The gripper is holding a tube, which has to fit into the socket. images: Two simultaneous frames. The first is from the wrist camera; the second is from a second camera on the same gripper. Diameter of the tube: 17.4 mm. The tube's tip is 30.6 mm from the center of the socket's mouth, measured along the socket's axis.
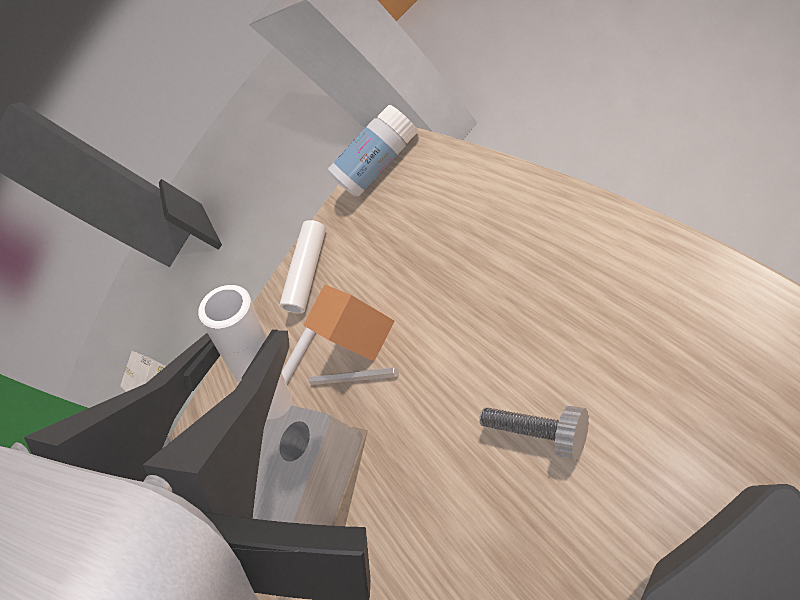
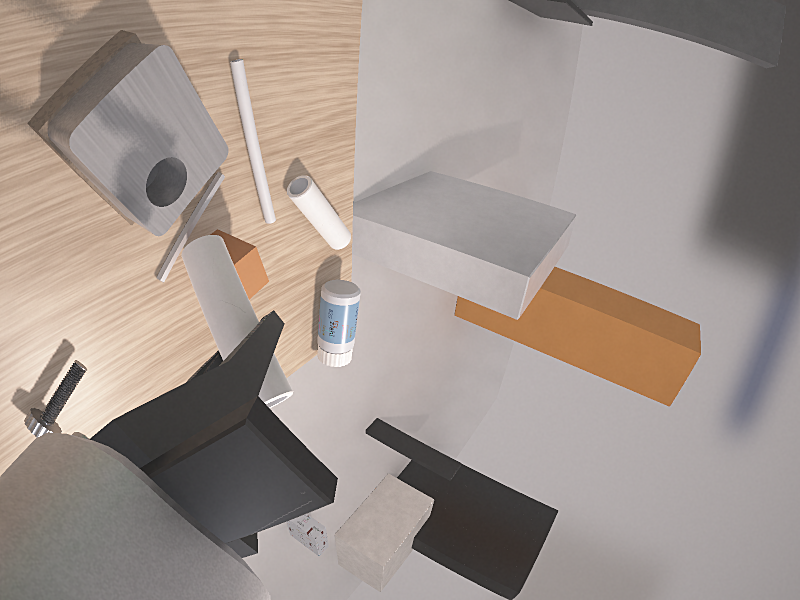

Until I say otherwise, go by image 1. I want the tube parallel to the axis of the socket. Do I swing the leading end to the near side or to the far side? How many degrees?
Near side, 30 deg

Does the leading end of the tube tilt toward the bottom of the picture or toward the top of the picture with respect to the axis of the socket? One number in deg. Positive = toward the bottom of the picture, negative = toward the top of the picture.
15

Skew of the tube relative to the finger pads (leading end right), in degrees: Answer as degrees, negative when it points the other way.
0

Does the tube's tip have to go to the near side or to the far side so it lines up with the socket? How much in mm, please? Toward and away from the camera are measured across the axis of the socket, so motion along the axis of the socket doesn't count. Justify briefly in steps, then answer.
Image 1: leading end at (272, 400), socket at (294, 441)
Image 2: leading end at (202, 248), socket at (167, 182)
Let g be the gap along the axis, d the offset away from image 1's camera, and s the offset downward in image 1
s ≈ -12.1 mm
In image 1 it looks 15.6 mm out along the axis: 0.78 g + 0.63 d + 0.02 s = 15.6
In image 2 it looks 16.7 mm across the axis (down is positive): -0.91 d - 0.42 s = 16.7
Solving: g = 30.6 mm, d = -12.8 mm
Answer: Far side, 12.8 mm
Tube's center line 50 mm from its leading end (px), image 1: (236, 331)
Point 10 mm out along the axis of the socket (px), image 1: (279, 434)
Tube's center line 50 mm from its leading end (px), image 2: (253, 367)
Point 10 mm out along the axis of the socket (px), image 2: (180, 188)
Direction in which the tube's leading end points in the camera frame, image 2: [-0.49, -0.85, 0.19]
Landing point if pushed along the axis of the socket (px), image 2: (158, 222)
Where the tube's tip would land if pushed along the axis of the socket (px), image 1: (320, 426)

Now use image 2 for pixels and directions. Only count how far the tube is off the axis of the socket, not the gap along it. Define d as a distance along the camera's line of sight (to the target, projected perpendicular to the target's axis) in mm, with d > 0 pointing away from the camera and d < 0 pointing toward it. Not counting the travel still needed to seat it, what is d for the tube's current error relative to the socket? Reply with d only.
6.7

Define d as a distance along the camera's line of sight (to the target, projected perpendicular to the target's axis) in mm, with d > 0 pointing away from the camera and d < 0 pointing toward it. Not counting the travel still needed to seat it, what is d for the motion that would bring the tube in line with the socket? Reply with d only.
-6.7
